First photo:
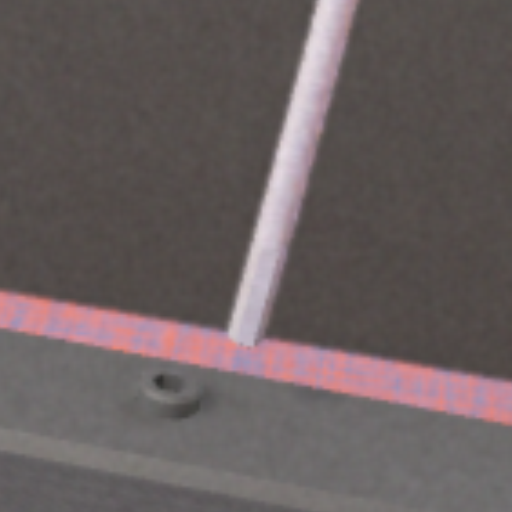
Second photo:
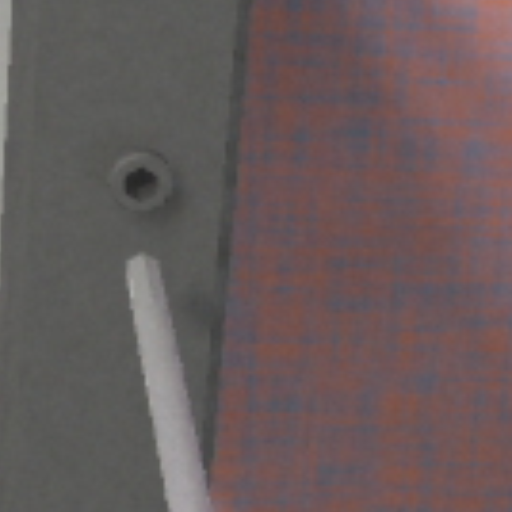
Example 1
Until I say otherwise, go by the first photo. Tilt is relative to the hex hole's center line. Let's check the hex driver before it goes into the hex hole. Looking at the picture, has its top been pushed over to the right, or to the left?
Right

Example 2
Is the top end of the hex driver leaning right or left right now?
Right

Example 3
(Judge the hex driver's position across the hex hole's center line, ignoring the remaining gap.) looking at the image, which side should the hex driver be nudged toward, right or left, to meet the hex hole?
left
